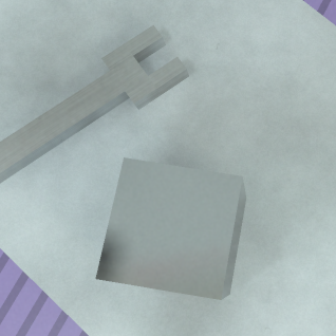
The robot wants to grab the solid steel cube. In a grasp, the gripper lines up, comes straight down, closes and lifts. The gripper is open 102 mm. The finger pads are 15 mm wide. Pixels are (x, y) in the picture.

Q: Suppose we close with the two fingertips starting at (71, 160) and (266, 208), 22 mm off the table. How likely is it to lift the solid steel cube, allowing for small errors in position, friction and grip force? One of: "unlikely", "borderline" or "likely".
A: borderline
